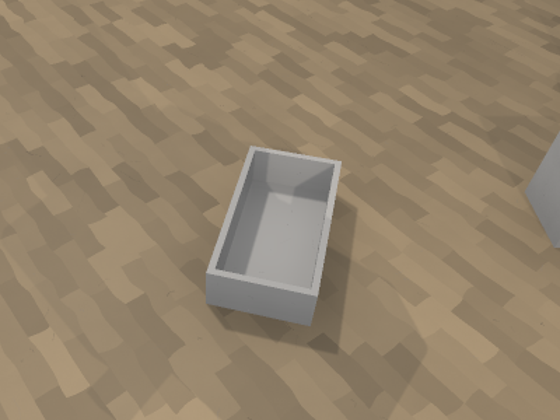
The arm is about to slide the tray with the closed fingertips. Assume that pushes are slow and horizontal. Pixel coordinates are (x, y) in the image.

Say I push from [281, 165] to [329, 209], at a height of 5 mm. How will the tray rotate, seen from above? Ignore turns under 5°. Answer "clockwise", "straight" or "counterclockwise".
clockwise
